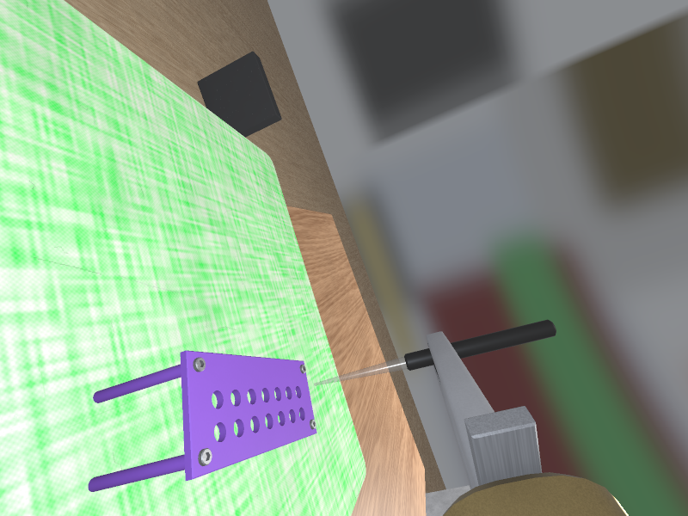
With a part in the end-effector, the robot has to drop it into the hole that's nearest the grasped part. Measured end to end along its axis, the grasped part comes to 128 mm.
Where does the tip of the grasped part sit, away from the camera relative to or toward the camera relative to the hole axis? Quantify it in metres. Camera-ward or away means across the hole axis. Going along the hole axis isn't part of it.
0.0003 m away
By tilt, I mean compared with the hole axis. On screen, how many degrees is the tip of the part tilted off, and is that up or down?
2.0°, up
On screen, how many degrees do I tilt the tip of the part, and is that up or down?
2.0°, down
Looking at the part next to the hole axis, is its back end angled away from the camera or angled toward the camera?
away
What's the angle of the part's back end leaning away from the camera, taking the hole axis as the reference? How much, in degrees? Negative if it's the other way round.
8.4
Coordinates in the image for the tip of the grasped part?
[314, 384]
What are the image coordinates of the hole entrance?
[288, 393]
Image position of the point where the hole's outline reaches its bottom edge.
[290, 399]
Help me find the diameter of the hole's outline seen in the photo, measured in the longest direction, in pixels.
13
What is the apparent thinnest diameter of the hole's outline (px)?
6
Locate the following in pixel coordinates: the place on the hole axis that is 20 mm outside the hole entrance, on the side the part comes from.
[320, 383]
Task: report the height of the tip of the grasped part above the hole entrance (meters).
0.0159
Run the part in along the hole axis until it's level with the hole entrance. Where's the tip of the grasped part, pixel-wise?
[288, 391]
